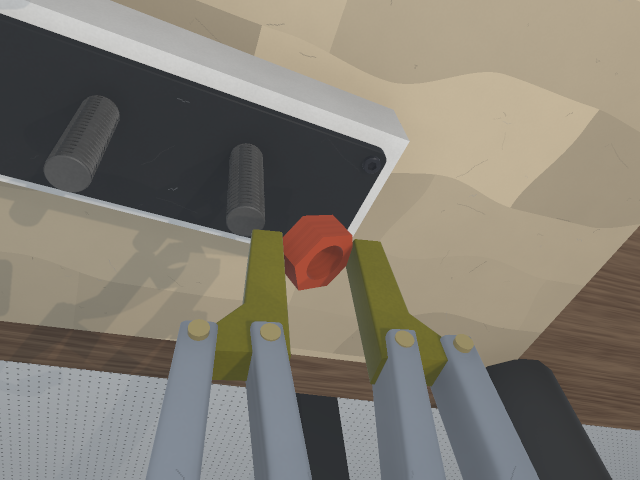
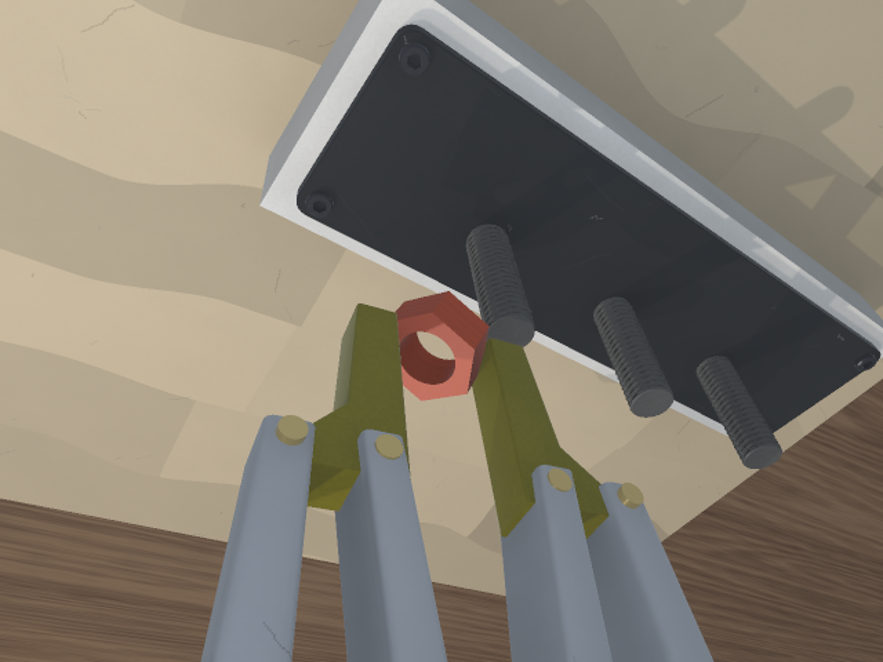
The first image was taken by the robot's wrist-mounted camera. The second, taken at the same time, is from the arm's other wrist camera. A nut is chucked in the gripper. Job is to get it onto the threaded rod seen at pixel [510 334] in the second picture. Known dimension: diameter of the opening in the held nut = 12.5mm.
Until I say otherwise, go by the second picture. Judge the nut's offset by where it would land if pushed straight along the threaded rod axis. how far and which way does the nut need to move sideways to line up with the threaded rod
15 mm right
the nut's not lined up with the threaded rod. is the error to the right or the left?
to the left
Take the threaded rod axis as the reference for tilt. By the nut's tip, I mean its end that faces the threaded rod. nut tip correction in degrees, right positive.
-23
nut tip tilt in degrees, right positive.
23
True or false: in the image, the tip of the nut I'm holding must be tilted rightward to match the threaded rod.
False
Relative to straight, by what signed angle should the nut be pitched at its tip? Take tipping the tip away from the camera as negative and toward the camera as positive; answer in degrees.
+17°
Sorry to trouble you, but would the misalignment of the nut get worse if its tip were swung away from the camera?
Yes
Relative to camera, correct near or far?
Far
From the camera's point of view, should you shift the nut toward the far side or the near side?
The far side
